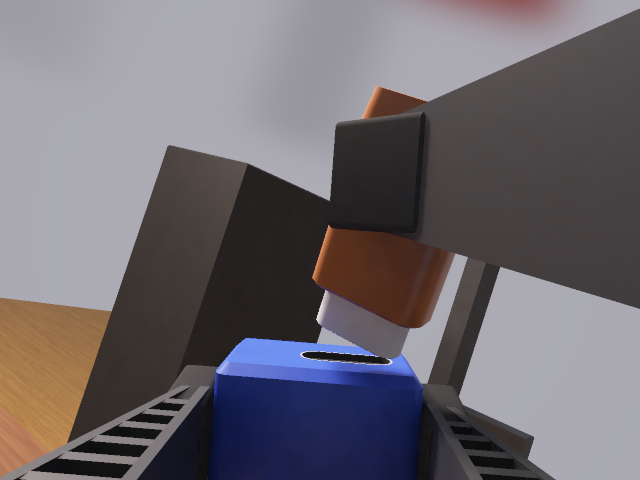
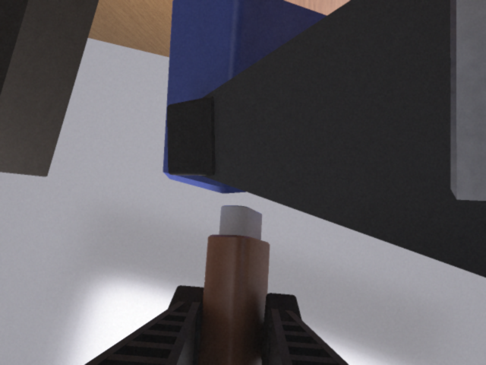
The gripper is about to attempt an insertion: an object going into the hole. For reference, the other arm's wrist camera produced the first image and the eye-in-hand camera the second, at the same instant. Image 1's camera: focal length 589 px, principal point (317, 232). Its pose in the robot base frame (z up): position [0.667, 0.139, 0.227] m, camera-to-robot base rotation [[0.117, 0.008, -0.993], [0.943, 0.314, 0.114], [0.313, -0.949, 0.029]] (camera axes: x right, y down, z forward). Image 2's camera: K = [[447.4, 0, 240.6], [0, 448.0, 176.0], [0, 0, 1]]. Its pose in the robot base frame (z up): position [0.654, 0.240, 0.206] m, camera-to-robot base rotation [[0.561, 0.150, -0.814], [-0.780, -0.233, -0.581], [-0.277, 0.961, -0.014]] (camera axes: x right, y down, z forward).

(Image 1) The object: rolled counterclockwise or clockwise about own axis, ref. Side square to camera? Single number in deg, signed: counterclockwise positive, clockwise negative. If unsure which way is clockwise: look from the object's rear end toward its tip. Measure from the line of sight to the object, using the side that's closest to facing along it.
-18

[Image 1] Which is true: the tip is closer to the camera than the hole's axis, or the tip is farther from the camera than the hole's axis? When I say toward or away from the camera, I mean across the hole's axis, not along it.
Closer

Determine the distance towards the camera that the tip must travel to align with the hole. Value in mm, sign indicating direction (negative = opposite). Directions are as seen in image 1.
-7.7

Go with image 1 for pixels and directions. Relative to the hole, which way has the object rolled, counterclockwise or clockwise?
Clockwise

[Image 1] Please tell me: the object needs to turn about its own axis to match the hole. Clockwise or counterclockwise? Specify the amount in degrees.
Counterclockwise, 26 degrees

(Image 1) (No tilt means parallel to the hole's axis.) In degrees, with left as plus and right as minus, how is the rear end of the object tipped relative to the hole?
-13°

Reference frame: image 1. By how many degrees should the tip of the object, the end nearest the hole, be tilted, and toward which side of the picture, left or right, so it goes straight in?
13° to the right

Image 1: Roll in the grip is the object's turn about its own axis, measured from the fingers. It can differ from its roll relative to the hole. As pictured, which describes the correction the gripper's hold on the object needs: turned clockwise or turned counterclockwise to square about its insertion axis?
It needs to be turned clockwise.

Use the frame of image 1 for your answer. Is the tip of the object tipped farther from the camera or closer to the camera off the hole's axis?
Farther

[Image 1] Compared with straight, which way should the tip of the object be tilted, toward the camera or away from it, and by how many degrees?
Toward the camera, 15°

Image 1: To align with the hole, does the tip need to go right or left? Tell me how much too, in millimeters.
Left, 1.9 mm
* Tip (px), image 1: (357, 336)
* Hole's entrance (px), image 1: (346, 358)
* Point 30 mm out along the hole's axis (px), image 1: (356, 213)
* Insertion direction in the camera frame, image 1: [-0.07, 1.00, 0.00]
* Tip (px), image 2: (242, 210)
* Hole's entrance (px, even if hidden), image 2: (229, 184)
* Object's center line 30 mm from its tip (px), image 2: (235, 323)
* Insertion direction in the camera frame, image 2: [0.08, -0.99, -0.13]
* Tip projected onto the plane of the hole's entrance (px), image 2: (244, 189)
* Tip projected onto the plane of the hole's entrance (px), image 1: (355, 367)

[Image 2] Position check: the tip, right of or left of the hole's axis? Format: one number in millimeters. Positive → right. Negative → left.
4.1

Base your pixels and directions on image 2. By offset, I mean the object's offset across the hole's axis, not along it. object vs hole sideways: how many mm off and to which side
4.1 mm, right
